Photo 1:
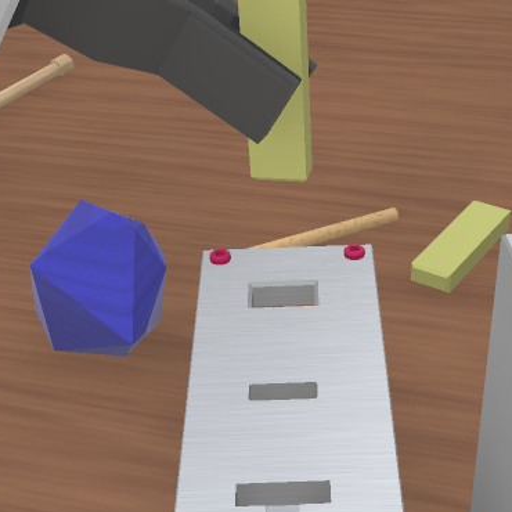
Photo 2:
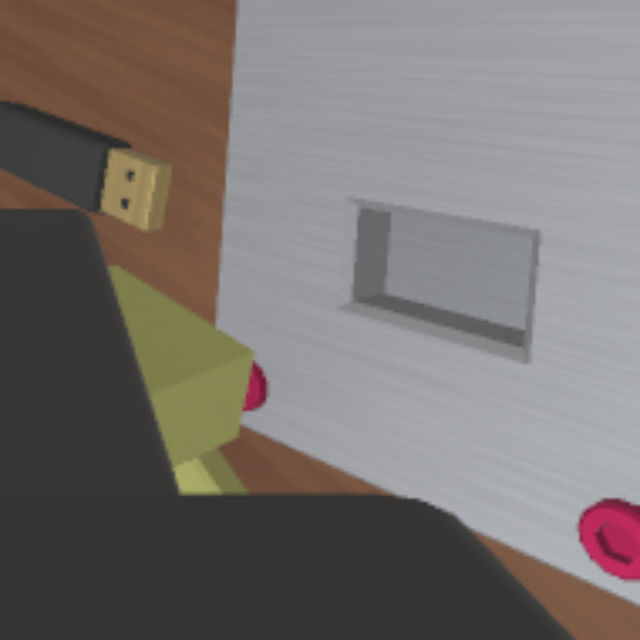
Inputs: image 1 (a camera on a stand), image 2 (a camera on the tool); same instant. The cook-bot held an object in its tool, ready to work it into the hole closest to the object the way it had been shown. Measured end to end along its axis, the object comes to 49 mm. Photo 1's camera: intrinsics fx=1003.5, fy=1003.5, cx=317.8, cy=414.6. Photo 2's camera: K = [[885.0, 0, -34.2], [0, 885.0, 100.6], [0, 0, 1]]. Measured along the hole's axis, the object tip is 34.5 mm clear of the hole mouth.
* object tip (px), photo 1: (282, 176)
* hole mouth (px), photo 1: (283, 293)
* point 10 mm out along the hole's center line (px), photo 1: (281, 263)
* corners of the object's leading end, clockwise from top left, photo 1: (261, 171), (307, 173), (303, 181), (256, 179)
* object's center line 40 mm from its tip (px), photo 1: (272, 12)
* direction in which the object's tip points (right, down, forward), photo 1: [0.03, 0.81, 0.58]
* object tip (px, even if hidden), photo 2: (181, 342)
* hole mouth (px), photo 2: (429, 273)
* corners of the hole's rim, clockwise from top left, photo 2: (353, 207), (527, 239), (518, 349), (345, 301)
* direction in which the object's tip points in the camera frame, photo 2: [0.82, -0.10, 0.56]
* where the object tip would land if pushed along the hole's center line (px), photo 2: (413, 294)
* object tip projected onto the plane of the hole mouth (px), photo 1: (288, 288)

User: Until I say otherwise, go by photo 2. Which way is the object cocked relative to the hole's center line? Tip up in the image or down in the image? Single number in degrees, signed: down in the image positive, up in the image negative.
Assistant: -6

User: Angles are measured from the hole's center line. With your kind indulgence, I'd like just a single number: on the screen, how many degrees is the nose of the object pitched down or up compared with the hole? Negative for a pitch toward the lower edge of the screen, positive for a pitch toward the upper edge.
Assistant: +6°

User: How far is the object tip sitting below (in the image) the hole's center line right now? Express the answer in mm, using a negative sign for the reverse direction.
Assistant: 1.8

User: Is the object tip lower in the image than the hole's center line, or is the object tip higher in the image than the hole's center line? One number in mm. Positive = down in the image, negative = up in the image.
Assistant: 1.8

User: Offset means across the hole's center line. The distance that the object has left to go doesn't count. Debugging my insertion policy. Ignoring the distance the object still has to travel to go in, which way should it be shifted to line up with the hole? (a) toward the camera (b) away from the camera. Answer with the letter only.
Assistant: a

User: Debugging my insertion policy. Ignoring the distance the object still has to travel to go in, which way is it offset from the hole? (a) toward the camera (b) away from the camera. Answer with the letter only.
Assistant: b

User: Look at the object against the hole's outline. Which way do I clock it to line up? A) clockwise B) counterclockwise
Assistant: B

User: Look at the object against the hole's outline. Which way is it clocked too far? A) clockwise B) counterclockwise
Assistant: A
